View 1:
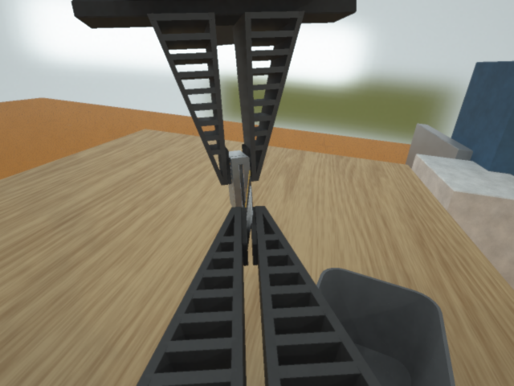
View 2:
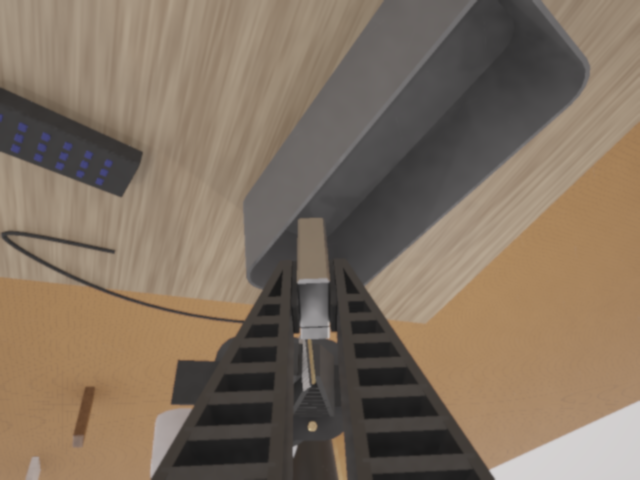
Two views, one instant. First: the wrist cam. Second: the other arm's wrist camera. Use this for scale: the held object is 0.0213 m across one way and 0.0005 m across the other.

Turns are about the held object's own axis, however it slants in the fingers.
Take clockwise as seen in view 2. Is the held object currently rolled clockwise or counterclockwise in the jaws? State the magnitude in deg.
counterclockwise, 6.8°
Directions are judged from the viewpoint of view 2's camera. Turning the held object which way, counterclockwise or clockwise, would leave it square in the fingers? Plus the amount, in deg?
clockwise, 6.8°
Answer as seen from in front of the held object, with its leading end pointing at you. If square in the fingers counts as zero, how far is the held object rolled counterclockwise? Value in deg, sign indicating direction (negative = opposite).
+6.8
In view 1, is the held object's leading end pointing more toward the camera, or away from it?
away
